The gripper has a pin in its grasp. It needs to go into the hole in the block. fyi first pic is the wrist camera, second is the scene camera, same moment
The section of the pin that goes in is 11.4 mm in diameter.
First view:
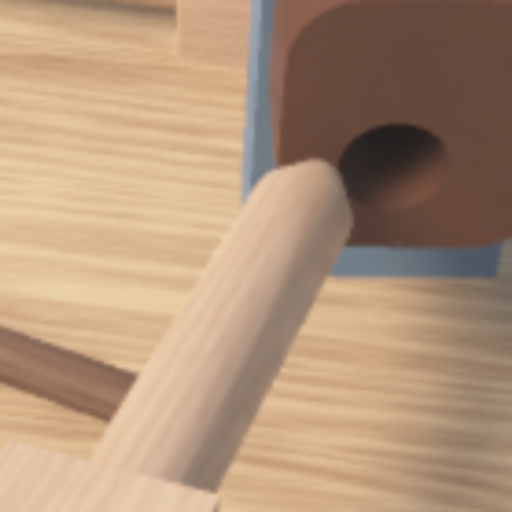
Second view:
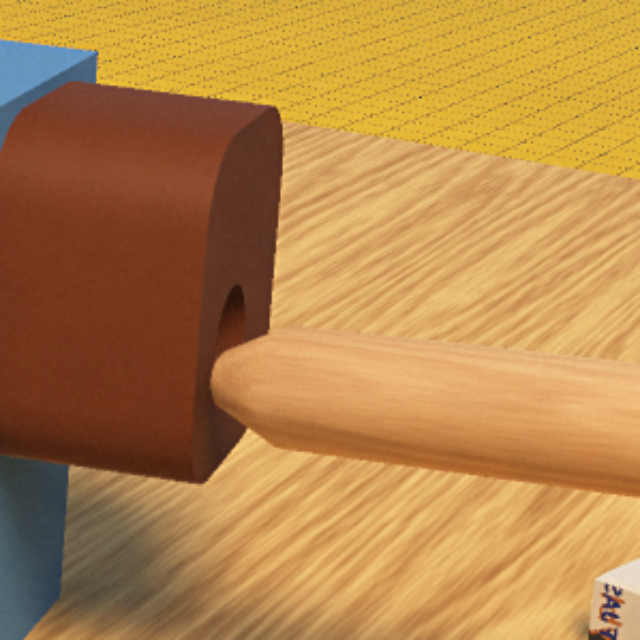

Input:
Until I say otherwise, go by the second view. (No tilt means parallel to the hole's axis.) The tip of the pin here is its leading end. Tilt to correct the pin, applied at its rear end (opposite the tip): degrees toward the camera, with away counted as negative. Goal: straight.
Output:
-22°

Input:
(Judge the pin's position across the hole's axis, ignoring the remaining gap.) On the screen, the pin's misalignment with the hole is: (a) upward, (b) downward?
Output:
(b) downward

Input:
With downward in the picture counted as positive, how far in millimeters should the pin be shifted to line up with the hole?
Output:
-3 mm

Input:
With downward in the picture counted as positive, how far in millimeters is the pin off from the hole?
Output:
+3 mm

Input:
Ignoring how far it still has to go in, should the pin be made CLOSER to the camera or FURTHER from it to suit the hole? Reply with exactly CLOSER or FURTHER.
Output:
FURTHER
